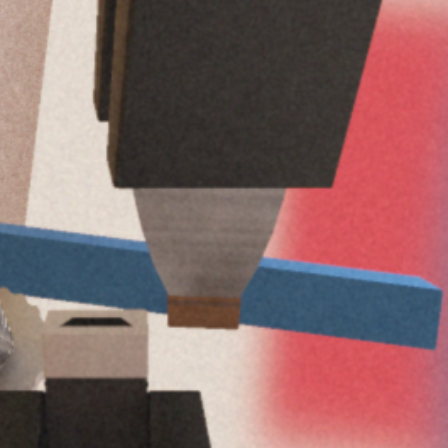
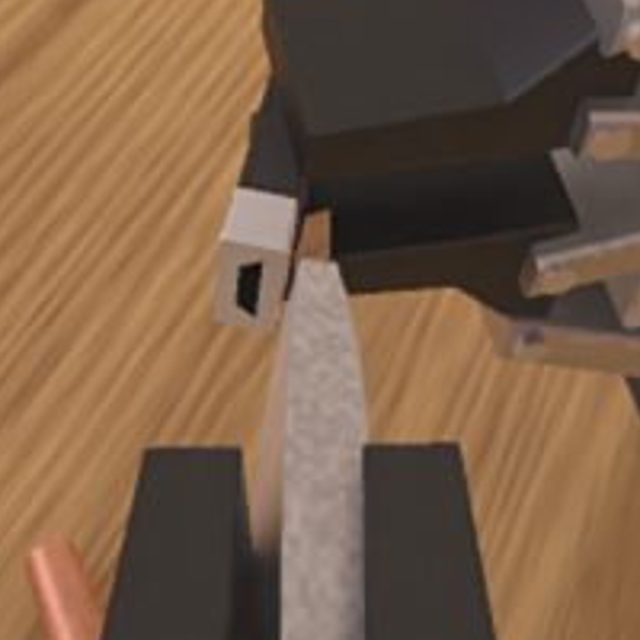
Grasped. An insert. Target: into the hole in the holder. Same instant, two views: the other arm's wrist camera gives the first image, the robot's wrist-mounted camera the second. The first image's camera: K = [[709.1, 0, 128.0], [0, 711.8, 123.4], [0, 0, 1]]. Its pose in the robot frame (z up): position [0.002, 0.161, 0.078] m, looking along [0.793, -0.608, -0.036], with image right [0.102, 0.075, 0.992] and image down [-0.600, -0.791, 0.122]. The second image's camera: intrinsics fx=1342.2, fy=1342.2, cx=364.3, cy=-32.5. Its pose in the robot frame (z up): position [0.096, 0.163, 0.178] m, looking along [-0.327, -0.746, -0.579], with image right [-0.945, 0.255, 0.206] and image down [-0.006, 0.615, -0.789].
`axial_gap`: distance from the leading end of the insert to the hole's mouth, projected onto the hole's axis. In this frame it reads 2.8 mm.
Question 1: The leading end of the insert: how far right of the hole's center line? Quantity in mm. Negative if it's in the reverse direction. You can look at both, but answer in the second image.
4.6

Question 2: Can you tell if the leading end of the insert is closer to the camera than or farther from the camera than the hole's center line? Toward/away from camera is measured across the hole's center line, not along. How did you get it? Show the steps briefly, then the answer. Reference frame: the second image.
The second image: leading end at (310, 237), hole at (248, 287)
The first image: leading end at (202, 324), hole at (96, 321)
Let g be the gap along the axis, d the offset away from the second image's camera, and s the offset to the right in the second image
s ≈ 4.6 mm
In the second image it looks -5.7 mm out along the axis: 0.83 g + 0.56 d - 0.01 s = -5.7
In the first image it looks 13.6 mm across the axis (right is positive): -0.99 d - 0.11 s = 13.6
Solving: g = 2.8 mm, d = -14.2 mm
=> Closer

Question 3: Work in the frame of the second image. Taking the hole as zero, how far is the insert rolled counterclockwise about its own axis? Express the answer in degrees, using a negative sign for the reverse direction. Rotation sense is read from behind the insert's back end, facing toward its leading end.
-5

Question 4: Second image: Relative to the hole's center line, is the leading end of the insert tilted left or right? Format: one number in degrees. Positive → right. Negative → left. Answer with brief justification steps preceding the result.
Leading end at (310, 237)
30 mm back along its center line: (304, 570)
If it were straight, that would be at (236, 558)
The difference has a component of 69.2 px right
At about 13.4 px/mm, that's 69.2 / 13.4 = 5.2 mm
Its back end leans asin(5.2 / 30) = 10° that way, so its leading end points left
=> -10

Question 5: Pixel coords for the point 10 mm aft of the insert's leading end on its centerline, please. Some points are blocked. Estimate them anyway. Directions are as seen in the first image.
(204, 258)

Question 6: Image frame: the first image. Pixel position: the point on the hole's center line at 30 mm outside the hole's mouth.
(93, 107)

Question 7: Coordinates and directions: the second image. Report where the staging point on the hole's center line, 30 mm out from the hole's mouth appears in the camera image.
(169, 586)

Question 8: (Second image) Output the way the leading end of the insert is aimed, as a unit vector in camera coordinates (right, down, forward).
[-0.02, -0.68, 0.73]

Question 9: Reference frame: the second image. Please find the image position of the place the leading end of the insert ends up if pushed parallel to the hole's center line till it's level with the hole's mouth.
(316, 213)

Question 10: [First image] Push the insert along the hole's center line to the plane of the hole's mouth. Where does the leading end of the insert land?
(202, 343)
